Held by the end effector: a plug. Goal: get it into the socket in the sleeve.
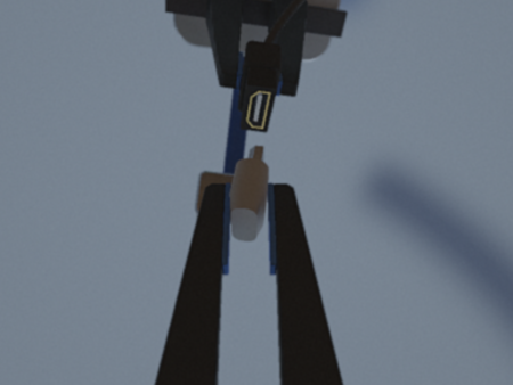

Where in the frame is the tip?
[256, 160]
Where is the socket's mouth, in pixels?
[257, 110]
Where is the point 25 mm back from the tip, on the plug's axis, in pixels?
[244, 222]
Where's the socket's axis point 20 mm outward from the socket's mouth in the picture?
[255, 152]
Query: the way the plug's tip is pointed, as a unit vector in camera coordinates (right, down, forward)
[0.15, -0.76, 0.64]
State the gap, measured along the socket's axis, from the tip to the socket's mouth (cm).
1.82 cm
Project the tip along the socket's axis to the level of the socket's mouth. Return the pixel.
[258, 122]
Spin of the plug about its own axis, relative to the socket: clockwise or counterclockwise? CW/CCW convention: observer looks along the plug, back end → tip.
counterclockwise
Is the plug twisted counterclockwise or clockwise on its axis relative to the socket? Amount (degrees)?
counterclockwise, 8°
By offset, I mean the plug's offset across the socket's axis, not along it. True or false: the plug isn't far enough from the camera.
False
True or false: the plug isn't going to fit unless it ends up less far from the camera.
True
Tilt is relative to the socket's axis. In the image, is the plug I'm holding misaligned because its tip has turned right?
Yes
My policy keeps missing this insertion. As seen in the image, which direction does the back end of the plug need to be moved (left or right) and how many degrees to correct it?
Right, 6 degrees
